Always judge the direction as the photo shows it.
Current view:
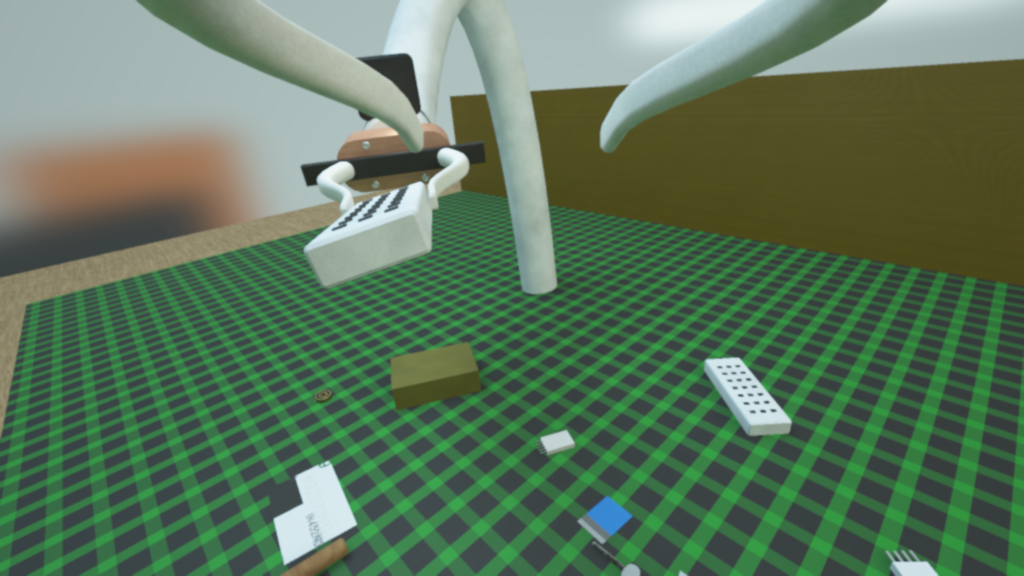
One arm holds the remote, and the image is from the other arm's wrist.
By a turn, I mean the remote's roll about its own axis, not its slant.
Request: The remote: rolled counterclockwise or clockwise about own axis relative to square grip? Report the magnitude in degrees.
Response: Counterclockwise, 11 degrees

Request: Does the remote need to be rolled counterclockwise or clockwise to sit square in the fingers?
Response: Clockwise
